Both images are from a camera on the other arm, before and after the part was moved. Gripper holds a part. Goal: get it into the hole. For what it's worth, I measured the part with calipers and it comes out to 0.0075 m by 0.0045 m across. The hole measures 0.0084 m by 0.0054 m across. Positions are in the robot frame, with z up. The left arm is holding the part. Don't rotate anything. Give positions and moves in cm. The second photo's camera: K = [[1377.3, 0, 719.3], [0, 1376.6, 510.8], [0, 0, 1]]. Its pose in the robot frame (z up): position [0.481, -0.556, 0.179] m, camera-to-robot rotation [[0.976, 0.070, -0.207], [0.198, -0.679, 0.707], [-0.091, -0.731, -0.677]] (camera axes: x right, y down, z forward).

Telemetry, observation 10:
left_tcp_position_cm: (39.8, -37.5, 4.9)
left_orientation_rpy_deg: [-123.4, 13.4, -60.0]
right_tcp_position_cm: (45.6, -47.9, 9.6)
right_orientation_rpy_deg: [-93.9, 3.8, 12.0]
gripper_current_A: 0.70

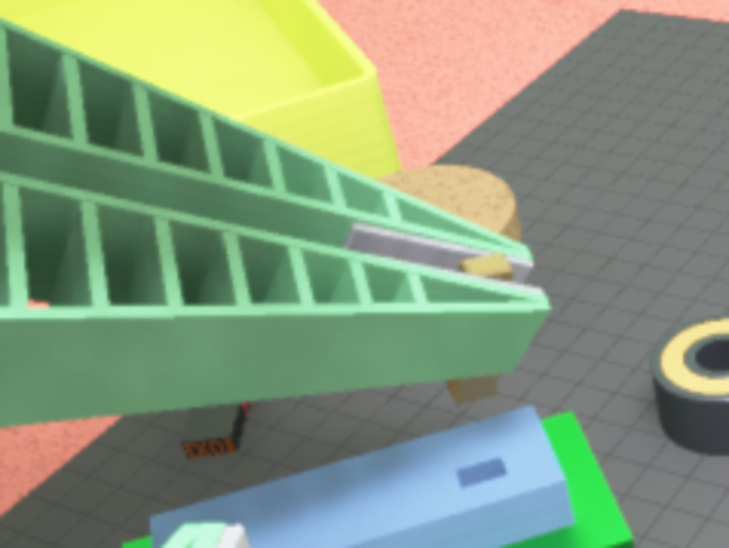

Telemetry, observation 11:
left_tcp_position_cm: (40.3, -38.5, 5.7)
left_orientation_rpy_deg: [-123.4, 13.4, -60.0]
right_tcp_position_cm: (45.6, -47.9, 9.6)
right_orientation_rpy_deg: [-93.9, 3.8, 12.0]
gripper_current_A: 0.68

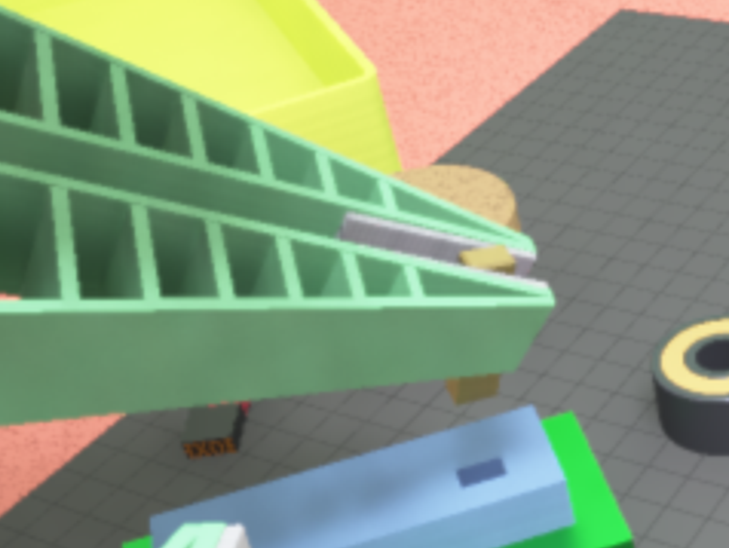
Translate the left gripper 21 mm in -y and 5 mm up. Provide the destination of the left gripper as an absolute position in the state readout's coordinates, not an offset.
(40.3, -40.6, 6.2)
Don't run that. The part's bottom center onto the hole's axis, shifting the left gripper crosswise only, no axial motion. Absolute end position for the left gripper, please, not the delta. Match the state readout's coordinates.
(40.1, -38.6, 5.7)
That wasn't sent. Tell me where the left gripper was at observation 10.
(39.8, -37.5, 4.9)
